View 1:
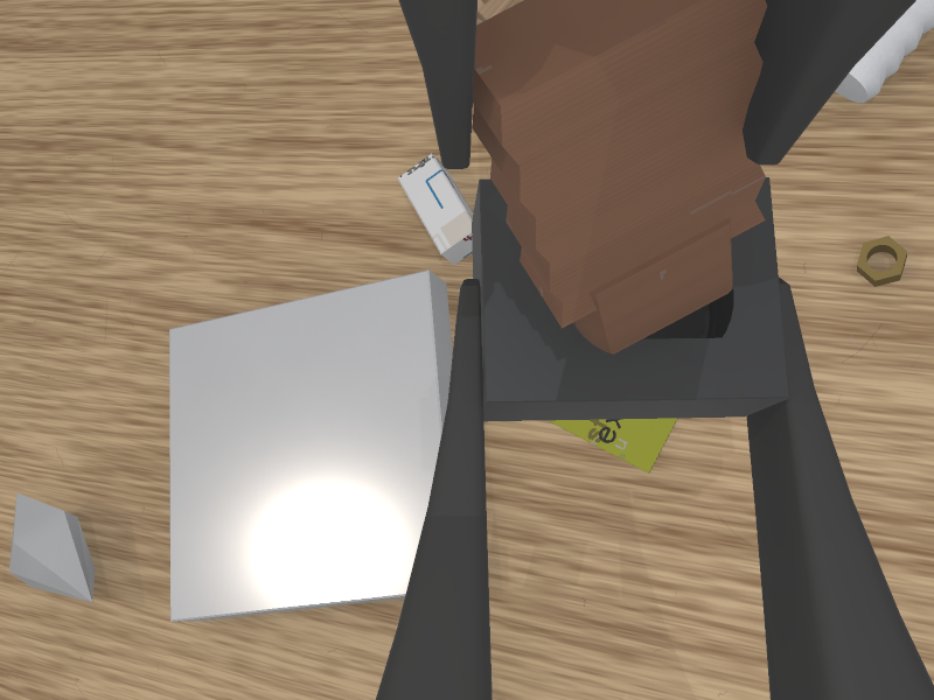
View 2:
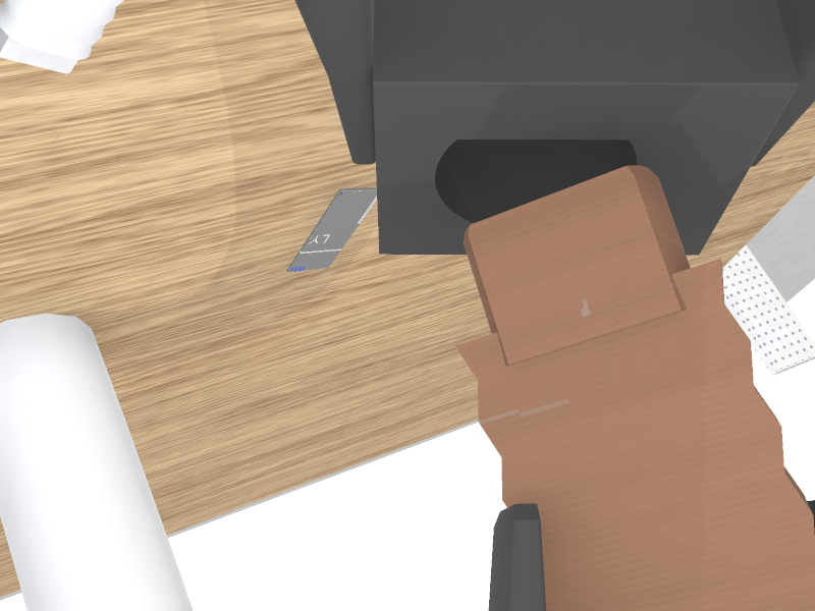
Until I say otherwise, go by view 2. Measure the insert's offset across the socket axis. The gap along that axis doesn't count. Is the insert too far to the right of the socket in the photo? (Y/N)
Y

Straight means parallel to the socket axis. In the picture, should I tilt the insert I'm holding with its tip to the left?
No

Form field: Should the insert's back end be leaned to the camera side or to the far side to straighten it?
The back end should be leaned 22° to the camera side.

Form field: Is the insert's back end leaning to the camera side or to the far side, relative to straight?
The back end leans 22° to the far side.
